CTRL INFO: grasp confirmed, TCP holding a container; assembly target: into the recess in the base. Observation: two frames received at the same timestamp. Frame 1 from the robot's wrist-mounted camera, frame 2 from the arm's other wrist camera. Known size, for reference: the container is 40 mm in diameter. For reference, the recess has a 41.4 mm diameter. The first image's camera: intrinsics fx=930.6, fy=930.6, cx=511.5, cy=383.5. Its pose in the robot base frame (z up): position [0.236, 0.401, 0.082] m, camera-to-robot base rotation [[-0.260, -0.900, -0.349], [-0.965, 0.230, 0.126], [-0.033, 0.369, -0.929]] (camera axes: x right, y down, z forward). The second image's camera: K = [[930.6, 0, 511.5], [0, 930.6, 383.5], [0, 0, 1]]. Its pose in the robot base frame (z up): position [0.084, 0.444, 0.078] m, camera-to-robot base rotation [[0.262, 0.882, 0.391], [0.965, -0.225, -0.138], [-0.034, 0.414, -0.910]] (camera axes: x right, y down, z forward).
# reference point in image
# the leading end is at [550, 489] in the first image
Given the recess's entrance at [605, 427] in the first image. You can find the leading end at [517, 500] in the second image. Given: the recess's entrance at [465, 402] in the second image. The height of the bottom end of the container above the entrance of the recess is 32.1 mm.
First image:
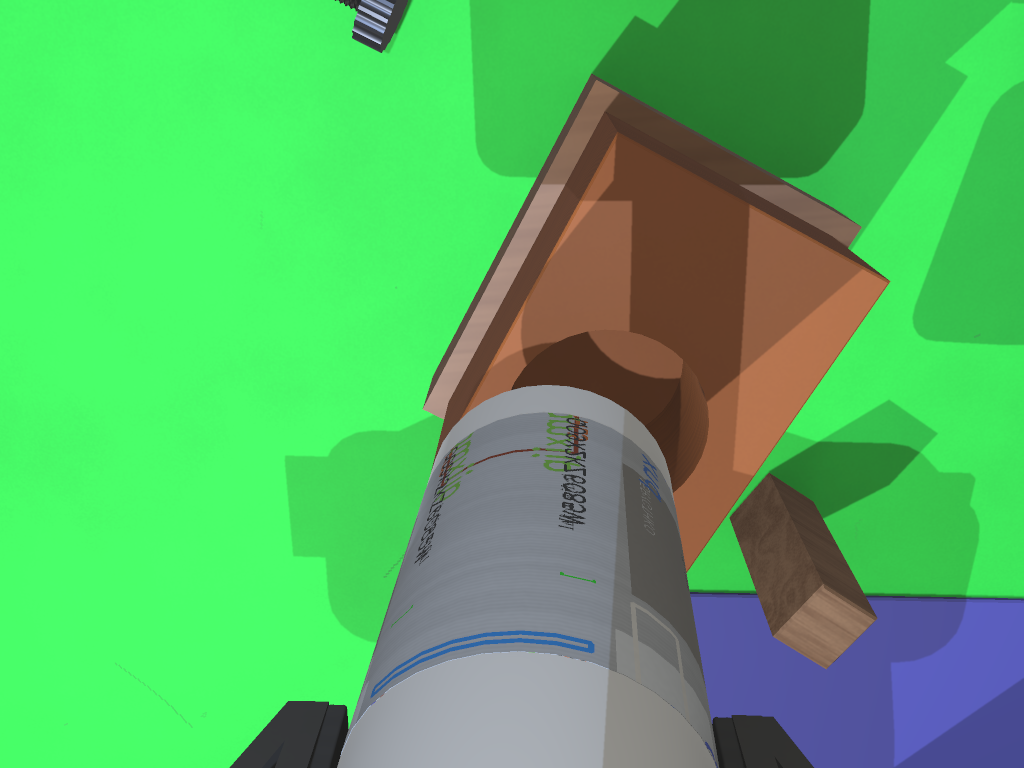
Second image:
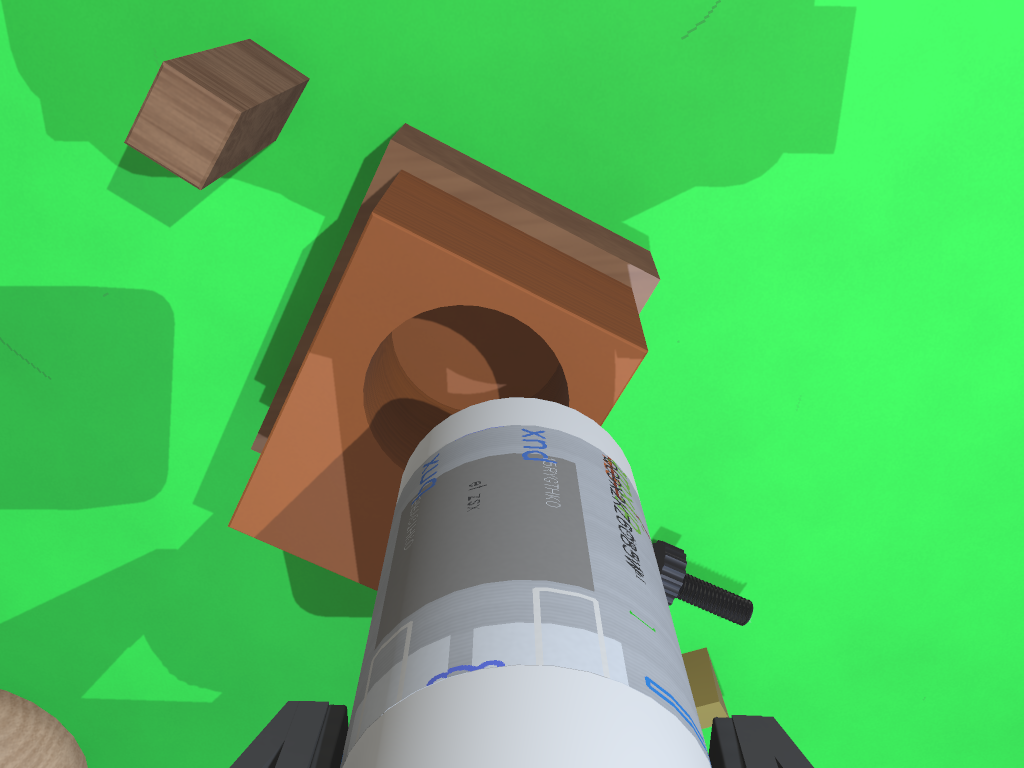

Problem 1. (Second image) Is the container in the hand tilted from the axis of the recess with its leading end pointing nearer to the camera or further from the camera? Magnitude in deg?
2 deg further

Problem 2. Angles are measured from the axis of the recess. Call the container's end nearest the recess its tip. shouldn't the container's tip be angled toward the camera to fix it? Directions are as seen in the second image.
yes

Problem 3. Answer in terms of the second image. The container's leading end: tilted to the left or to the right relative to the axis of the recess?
Left

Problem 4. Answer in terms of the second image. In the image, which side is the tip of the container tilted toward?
Left

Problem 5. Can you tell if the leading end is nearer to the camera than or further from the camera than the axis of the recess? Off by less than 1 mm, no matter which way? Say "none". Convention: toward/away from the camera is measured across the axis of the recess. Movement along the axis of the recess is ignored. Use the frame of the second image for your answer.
Further

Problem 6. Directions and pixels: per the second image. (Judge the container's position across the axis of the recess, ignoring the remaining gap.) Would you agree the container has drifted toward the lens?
No
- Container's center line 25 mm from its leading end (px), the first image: [544, 575]
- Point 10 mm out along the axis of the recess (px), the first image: [608, 448]
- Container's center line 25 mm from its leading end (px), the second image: [519, 587]
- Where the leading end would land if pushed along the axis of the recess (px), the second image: [522, 416]
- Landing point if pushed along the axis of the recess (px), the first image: [549, 413]

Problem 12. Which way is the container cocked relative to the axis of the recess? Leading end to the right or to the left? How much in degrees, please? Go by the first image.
3 deg right

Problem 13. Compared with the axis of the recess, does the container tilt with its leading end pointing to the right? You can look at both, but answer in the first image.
Yes
